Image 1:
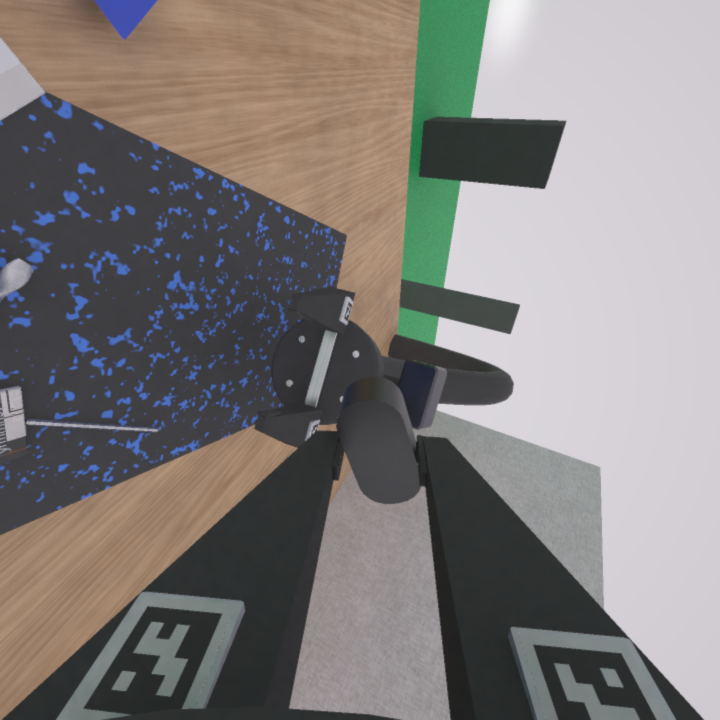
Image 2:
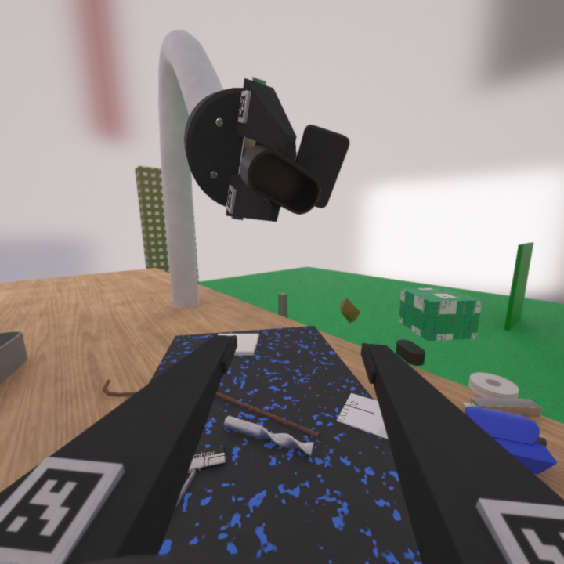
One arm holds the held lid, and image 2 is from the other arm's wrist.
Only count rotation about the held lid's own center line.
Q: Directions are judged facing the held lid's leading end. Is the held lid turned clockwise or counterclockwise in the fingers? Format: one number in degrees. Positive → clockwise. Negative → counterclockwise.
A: 18
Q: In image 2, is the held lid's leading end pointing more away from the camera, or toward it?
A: Toward
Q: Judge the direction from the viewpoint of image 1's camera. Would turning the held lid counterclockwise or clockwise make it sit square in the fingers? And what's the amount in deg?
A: 18° clockwise
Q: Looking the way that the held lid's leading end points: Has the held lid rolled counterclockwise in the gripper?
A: Yes
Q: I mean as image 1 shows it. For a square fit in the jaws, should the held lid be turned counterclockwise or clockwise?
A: Clockwise
